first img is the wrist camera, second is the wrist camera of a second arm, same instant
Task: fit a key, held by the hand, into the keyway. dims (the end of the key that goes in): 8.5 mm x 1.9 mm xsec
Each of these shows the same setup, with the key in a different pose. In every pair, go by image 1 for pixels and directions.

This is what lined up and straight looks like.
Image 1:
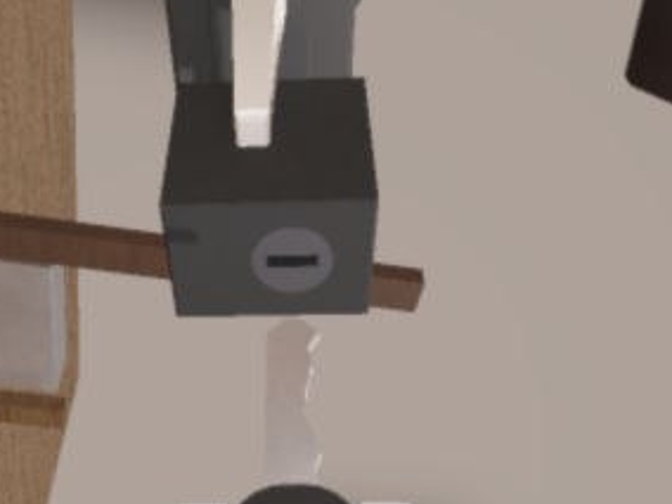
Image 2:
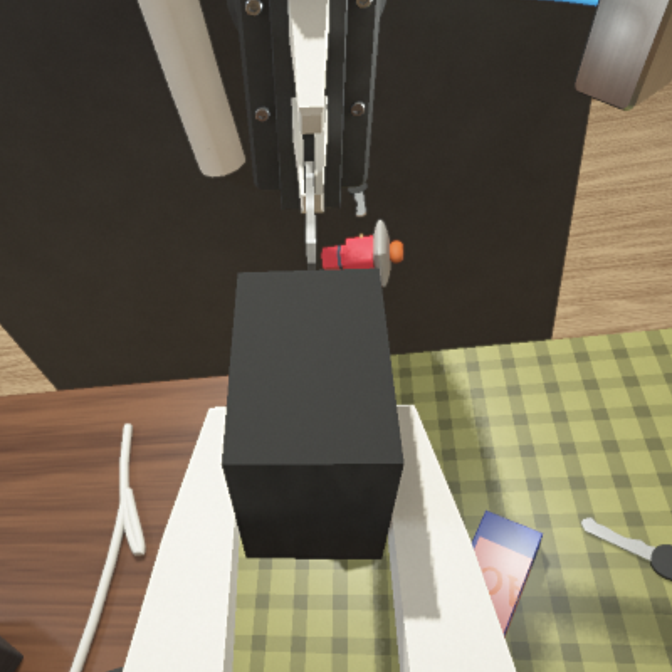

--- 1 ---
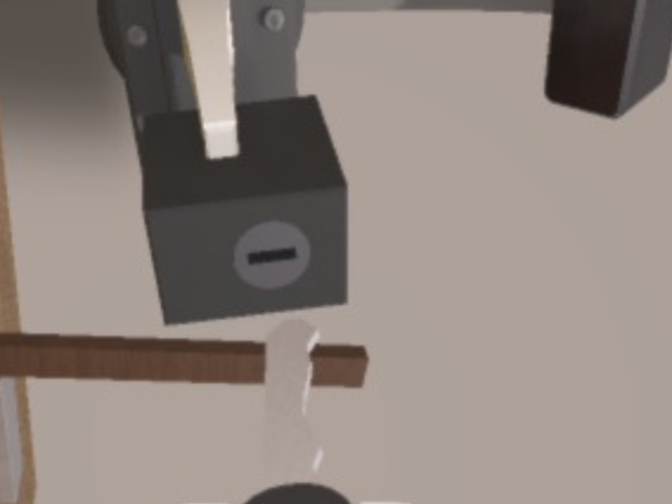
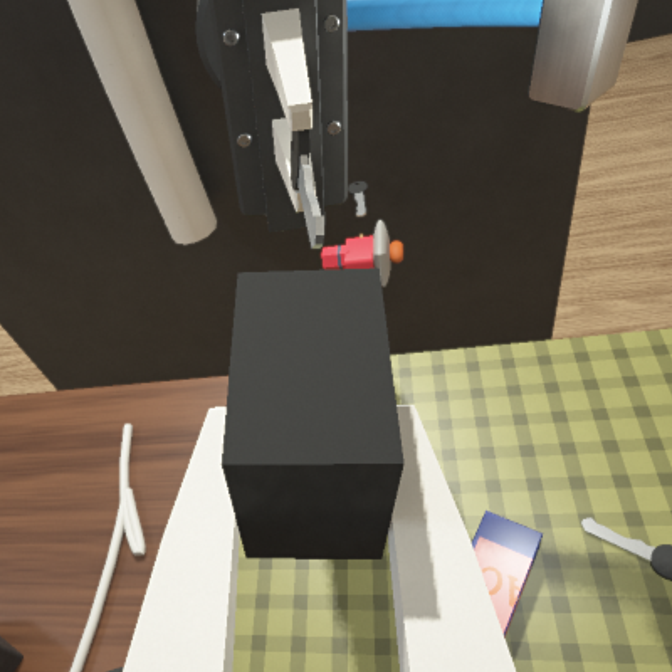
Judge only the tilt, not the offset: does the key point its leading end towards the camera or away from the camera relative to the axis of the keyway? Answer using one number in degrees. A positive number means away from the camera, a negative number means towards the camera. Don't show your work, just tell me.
-5
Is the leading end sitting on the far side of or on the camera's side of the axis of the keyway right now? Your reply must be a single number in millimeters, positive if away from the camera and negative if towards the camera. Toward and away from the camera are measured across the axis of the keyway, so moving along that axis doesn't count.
-1.8
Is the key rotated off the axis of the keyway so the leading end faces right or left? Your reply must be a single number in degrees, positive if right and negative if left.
8
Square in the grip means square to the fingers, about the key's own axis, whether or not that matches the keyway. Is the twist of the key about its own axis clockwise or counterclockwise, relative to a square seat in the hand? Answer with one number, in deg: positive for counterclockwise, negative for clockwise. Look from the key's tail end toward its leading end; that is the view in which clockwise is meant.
8
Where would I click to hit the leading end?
(292, 323)
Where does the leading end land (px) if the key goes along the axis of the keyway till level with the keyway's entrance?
(276, 246)
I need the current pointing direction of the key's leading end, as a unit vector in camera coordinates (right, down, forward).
[0.03, -0.79, 0.62]
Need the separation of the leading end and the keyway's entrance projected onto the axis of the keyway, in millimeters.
23.9

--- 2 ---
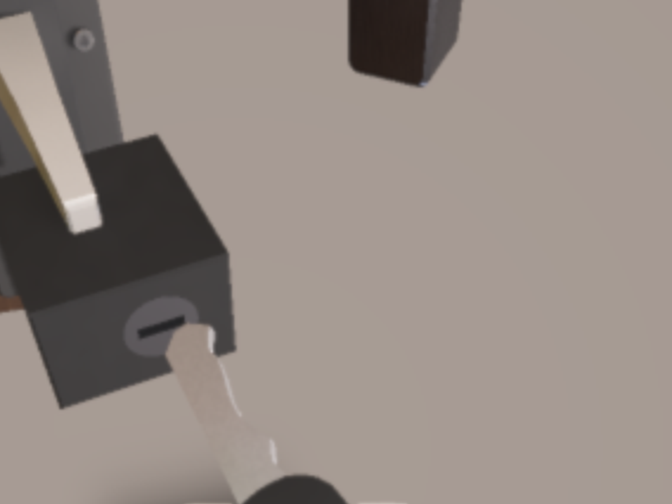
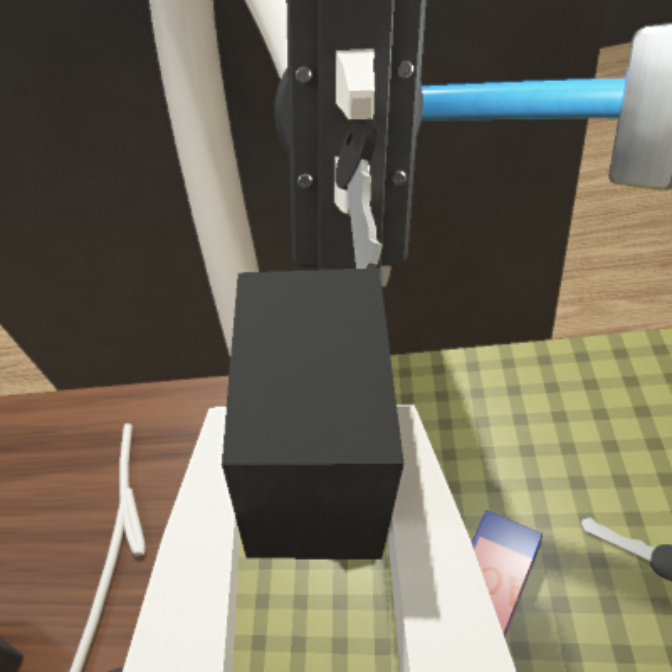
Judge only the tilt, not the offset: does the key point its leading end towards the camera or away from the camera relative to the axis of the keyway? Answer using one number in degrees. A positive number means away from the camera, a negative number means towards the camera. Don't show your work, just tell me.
-1
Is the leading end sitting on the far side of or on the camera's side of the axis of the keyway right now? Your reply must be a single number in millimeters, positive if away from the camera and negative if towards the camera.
-12.3
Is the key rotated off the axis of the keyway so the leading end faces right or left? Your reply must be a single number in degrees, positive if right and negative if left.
0
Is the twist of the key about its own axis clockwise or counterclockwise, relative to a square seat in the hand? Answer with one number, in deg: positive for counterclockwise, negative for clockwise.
22
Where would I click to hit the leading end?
(183, 330)
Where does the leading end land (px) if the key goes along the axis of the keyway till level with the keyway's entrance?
(155, 275)
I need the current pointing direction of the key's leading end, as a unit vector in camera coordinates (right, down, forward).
[-0.38, -0.75, 0.55]
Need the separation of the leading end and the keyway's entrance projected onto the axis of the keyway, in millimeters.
14.6

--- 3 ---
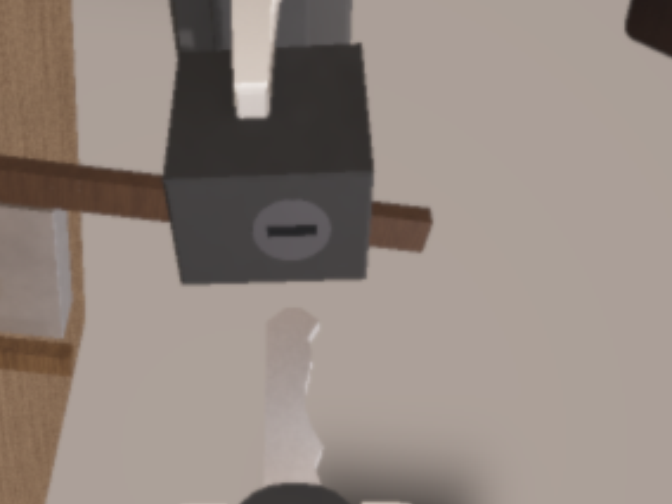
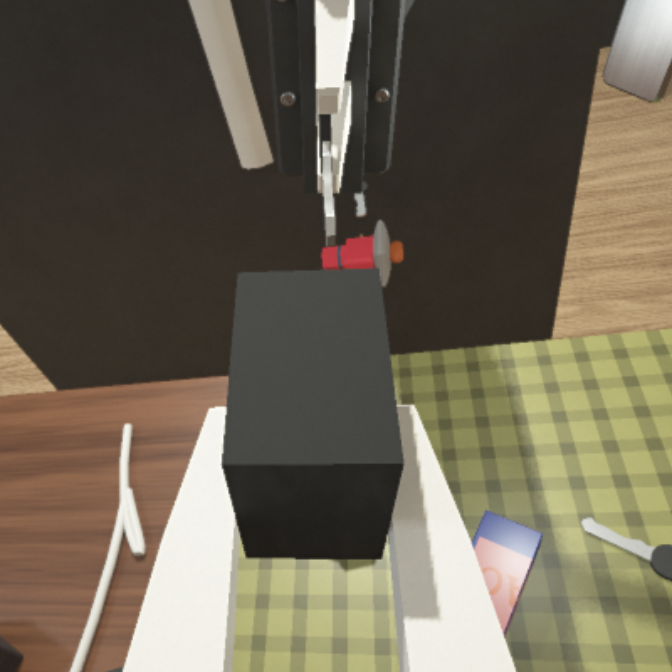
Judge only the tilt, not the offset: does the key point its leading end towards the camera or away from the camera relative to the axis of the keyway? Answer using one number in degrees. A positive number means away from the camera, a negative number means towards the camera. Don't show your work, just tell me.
0
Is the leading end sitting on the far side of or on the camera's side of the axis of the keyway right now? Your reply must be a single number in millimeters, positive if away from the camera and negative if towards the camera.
-4.5
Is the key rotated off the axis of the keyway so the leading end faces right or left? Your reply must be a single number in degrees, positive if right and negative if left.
0
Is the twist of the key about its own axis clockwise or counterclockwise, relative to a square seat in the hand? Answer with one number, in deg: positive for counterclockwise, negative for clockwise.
0
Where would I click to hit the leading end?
(292, 311)
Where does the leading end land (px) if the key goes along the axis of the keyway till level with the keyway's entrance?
(291, 211)
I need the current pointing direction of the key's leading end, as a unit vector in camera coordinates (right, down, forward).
[0.03, -0.83, 0.56]
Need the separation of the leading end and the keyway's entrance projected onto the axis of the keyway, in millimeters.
24.7

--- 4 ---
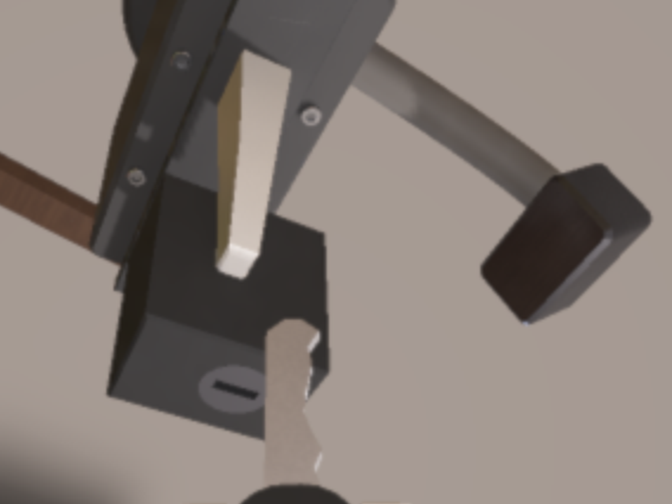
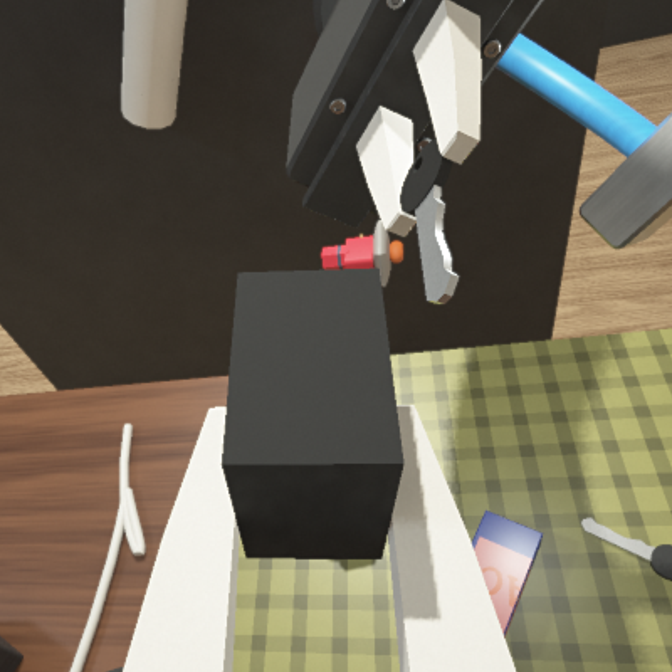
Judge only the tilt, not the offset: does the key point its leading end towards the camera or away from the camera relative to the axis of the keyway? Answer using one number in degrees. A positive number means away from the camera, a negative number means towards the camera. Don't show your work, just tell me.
3
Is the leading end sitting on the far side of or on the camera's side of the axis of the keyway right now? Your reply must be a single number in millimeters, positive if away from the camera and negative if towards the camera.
-25.2
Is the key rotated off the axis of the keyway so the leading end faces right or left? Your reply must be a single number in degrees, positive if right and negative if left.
0
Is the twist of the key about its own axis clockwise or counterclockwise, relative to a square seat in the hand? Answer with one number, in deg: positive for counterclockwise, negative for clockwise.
0
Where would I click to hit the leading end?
(292, 323)
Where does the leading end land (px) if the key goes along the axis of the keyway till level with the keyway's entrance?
(292, 297)
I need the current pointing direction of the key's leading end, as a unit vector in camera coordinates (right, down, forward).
[0.03, -0.79, 0.62]
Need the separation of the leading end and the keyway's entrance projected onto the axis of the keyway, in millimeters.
6.1

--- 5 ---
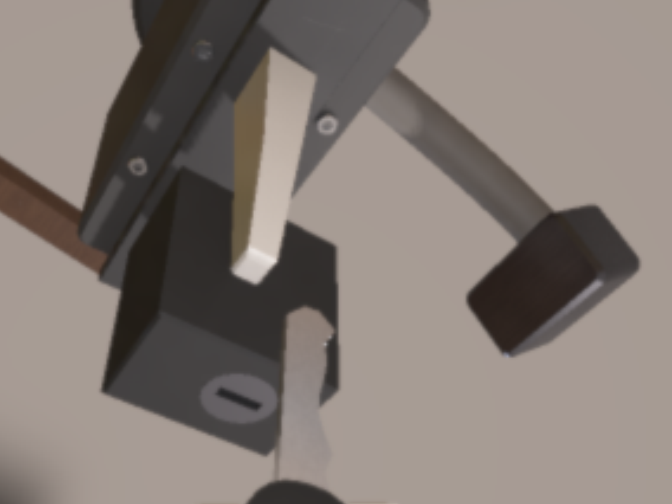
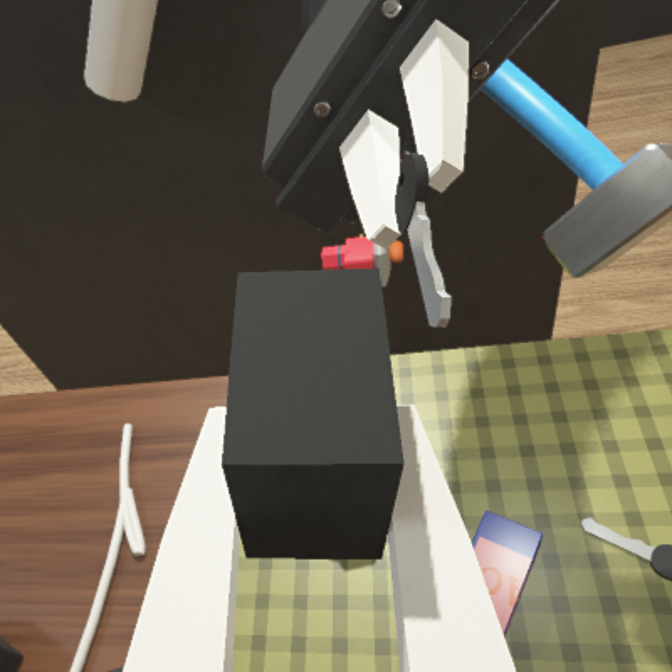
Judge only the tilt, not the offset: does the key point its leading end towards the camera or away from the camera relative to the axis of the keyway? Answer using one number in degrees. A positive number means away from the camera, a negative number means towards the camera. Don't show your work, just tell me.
-1
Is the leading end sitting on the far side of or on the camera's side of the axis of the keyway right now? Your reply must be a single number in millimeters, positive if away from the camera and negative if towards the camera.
-23.4
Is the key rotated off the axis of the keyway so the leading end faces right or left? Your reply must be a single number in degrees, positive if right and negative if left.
1
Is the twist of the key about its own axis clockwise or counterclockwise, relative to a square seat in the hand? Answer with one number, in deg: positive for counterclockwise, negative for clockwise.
-26
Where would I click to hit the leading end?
(309, 312)
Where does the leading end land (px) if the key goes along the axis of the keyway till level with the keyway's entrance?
(309, 312)
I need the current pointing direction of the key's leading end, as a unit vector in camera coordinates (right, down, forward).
[0.07, -0.82, 0.56]
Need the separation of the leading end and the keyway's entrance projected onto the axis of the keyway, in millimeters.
0.2
